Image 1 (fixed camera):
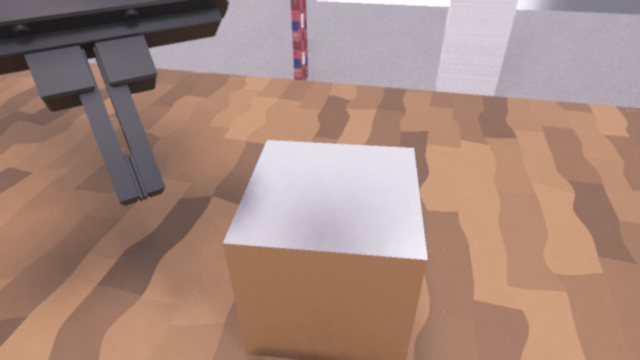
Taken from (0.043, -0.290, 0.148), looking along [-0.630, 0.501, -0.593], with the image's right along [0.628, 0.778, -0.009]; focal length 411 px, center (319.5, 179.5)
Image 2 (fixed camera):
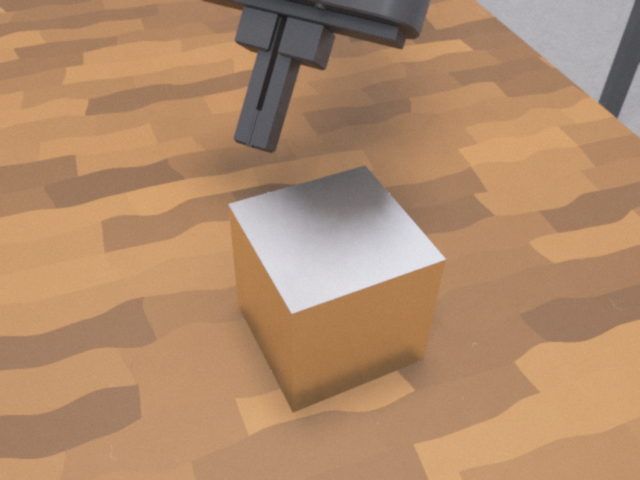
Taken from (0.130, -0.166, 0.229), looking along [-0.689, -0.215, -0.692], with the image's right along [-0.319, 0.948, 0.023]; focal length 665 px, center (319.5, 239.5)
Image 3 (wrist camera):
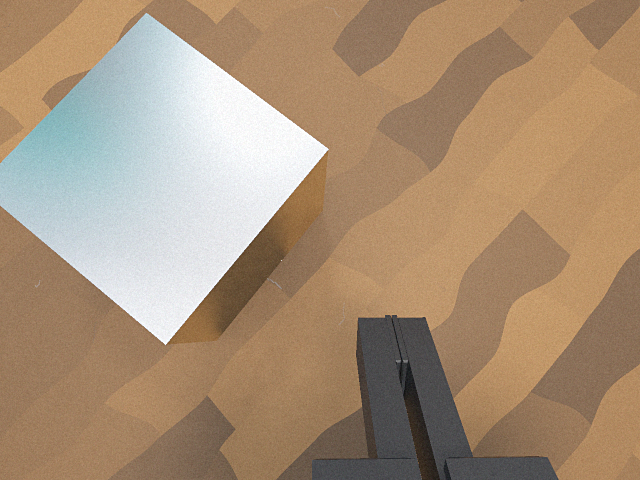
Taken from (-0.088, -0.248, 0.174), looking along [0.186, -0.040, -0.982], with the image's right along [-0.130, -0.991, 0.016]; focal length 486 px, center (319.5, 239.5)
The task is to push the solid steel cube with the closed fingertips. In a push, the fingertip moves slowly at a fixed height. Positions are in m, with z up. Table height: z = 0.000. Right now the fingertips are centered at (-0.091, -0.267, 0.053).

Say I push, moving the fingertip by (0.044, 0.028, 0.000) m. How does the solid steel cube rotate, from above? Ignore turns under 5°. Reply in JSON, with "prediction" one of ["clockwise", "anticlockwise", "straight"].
{"prediction": "anticlockwise"}

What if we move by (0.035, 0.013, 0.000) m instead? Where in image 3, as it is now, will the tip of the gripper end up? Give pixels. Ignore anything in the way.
(317, 202)

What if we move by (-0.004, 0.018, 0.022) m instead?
(318, 364)

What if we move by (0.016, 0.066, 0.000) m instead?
(114, 301)

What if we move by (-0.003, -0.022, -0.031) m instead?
(445, 334)
